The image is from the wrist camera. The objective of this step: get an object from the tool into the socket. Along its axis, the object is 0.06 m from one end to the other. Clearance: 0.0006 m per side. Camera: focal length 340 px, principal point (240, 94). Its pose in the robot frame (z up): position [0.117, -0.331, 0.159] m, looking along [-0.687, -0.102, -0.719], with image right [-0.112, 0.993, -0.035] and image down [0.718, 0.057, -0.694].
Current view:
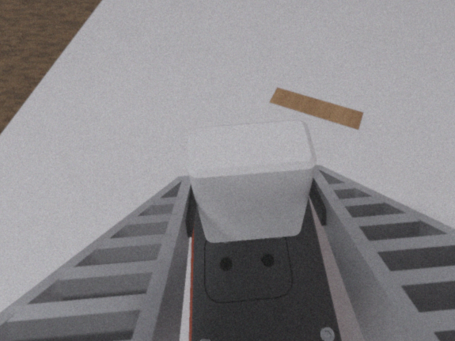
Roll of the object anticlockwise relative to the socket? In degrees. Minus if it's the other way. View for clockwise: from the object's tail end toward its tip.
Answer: 0
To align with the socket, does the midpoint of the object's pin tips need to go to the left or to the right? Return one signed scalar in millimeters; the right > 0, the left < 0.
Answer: -2.5
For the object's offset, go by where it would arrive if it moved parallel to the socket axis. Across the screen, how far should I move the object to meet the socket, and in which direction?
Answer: 2.5 mm to the left
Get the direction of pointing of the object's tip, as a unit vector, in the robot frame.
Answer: [0.00, 0.00, -1.00]
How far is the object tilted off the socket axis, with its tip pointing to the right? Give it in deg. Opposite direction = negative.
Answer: 0
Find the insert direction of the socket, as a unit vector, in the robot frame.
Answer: [0.00, 0.00, -1.00]
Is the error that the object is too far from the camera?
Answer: No
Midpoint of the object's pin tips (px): (252, 236)
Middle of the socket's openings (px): (247, 261)
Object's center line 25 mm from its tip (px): (251, 206)
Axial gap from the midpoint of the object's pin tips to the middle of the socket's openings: 31.3 mm
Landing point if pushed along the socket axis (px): (252, 263)
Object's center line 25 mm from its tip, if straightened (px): (251, 206)
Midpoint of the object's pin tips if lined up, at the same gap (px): (245, 233)
